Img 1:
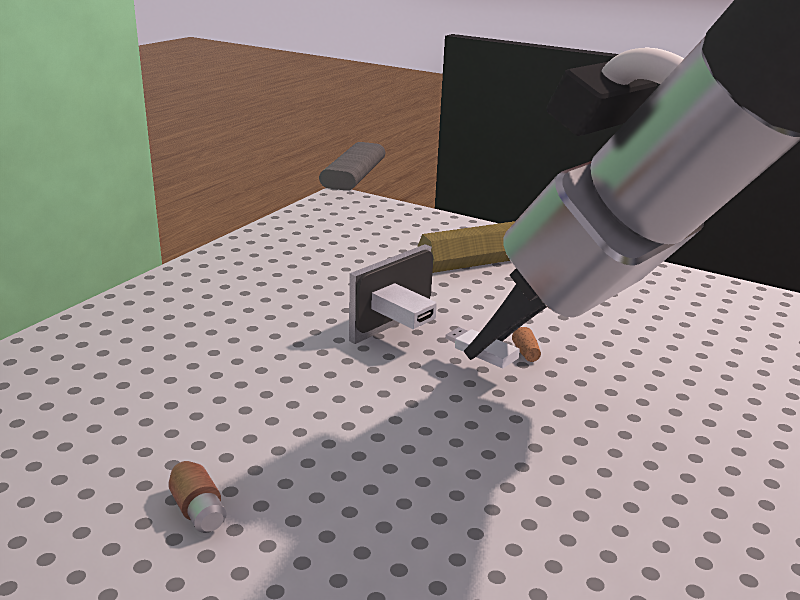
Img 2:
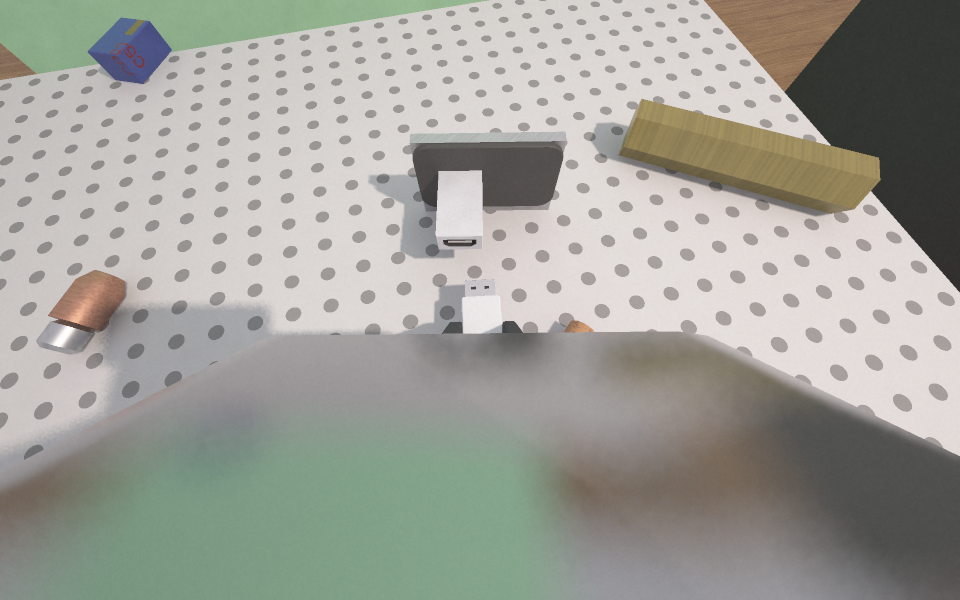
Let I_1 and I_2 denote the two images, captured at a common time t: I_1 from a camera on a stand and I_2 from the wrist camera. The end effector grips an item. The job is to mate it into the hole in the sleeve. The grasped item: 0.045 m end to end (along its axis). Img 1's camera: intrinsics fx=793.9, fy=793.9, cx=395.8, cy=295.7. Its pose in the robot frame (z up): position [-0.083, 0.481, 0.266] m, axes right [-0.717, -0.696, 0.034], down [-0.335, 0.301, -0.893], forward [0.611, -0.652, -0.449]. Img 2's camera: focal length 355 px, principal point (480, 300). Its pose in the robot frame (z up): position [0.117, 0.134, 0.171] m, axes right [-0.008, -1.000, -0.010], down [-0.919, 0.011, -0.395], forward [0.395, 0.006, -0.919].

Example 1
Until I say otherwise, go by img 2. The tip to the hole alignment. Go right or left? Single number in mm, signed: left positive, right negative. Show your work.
Tip at (479, 281), hole at (460, 243)
Gap along the axis ≈ 15.3 mm
Pushed straight in, it lands at (479, 253)
Its miss has a component of 19.4 px right
Scale that way ≈ 2.09 px/mm
Offset = 19.4 / 2.09 = 9.3 mm
Answer: 9.3

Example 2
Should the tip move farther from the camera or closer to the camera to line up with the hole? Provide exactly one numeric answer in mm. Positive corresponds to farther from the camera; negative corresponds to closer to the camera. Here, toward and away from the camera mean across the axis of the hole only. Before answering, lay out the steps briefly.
Img 2: tip at (479, 281), hole at (460, 243)
Img 1: tip at (451, 333), hole at (425, 316)
Let g be the gap along the axis, d the offset away from img 2's camera, and s the offset to the right in img 2
s ≈ 9.3 mm
In img 2 it looks 17.9 mm out along the axis: 0.84 g + 0.54 d - 0.02 s = 17.9
In img 1 it looks 3.0 mm across the axis (down is positive): 0.84 d - 0.54 s = 3.0
Solving: g = 15.4 mm, d = 9.6 mm
Answer: -9.6
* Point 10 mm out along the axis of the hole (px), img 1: (437, 321)
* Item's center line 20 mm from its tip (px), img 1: (477, 344)
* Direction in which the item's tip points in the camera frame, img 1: [-0.75, -0.30, 0.59]
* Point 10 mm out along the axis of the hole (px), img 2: (459, 261)
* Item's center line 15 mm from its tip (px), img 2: (481, 310)
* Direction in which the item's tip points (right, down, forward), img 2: [-0.05, -0.91, 0.42]
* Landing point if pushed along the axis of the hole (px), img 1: (433, 325)

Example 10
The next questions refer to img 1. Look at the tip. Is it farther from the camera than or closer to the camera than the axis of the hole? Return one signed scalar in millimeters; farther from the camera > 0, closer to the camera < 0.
13.0

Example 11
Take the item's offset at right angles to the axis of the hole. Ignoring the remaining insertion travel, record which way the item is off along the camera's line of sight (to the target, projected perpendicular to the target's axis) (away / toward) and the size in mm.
Away, 13.0 mm
